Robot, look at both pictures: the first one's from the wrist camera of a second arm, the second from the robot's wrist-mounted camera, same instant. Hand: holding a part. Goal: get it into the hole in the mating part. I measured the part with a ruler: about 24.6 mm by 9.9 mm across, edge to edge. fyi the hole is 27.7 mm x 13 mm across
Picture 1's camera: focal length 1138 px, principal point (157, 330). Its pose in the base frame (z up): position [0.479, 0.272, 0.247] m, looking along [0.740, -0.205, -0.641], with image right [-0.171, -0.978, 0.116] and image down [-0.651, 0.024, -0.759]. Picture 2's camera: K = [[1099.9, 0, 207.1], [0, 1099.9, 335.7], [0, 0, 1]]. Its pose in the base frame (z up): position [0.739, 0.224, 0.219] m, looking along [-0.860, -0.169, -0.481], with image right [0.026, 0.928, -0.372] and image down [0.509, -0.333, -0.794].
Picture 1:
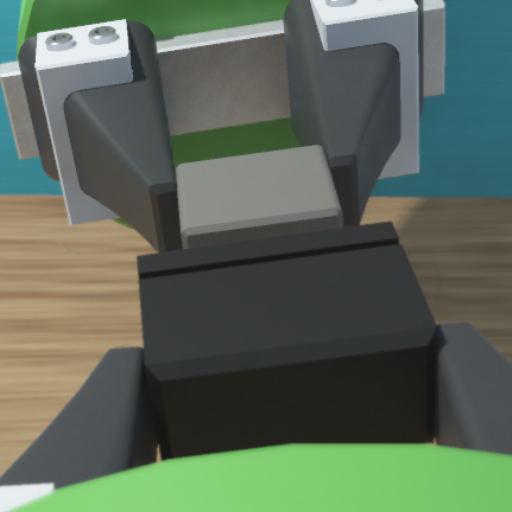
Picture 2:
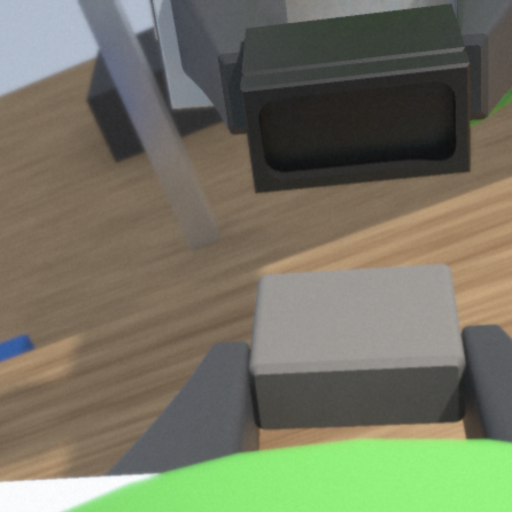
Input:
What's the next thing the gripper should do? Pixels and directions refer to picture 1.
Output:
Move the part 10.4 mm toward the viewer. Then guide it straight in.
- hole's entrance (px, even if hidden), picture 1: (268, 292)
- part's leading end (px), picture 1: (264, 247)
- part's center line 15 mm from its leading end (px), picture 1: (254, 196)
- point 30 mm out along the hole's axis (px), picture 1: (241, 180)
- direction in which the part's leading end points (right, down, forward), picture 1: [0.03, 0.62, -0.78]
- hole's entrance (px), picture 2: (357, 132)
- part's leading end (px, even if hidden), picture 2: (354, 298)
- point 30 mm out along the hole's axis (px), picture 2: (368, 245)
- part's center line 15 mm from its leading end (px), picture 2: (356, 367)
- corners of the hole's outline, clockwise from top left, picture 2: (256, 101), (455, 79), (456, 162), (267, 181)
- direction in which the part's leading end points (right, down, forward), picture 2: [0.10, -0.58, 0.81]
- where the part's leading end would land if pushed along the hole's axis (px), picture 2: (347, 195)
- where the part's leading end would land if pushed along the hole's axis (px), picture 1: (289, 352)
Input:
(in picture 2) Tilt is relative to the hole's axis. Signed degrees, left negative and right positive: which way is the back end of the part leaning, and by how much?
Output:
-1.6°
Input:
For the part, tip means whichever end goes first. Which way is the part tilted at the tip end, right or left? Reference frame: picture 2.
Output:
Right
